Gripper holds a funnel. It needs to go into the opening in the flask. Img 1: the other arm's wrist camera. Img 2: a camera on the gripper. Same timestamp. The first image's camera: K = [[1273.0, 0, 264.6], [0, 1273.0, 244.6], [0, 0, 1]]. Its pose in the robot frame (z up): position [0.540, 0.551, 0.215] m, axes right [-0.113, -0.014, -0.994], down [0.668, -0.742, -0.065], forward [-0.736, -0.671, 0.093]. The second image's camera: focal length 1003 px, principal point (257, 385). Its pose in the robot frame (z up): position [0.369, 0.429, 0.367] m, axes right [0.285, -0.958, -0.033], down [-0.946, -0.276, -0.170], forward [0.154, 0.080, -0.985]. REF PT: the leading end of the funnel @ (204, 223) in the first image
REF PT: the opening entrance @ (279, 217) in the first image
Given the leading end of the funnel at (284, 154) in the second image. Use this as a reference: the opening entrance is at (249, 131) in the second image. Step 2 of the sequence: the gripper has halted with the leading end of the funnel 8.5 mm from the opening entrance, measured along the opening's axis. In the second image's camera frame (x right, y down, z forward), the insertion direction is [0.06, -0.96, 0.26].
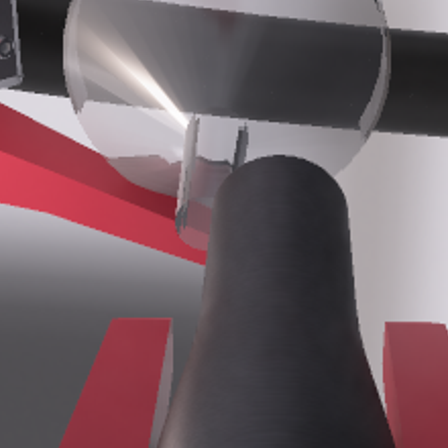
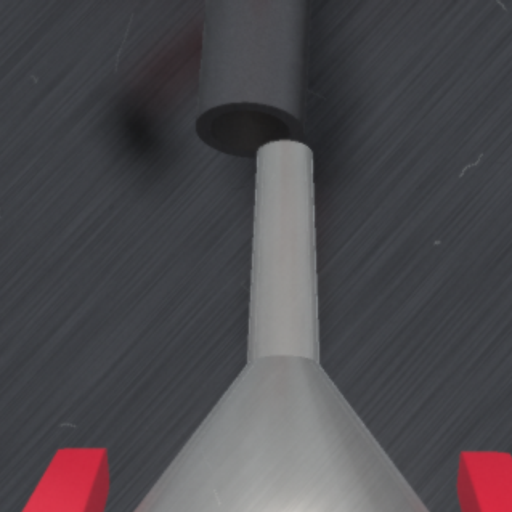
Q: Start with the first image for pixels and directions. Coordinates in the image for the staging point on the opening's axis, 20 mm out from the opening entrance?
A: (281, 146)
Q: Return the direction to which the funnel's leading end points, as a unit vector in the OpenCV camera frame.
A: [-0.02, 0.44, -0.90]
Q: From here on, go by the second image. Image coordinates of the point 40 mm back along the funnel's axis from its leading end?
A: (282, 442)
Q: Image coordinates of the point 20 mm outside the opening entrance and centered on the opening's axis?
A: (241, 257)
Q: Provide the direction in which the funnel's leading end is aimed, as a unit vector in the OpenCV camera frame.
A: [0.01, -0.96, 0.26]
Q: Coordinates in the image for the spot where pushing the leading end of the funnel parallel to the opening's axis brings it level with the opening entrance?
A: (288, 98)
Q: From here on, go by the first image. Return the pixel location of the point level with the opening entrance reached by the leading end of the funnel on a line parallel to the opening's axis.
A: (200, 256)
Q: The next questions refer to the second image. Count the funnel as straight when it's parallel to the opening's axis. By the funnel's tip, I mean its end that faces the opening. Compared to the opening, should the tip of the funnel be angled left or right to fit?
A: Right.
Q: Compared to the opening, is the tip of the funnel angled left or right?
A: Left.
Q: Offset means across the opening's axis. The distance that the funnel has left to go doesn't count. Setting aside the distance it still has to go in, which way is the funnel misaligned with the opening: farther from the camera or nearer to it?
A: Nearer
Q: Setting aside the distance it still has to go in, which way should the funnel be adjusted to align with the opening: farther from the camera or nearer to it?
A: Farther
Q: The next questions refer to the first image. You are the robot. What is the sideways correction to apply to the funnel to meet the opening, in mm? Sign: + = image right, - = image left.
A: +9.1 mm
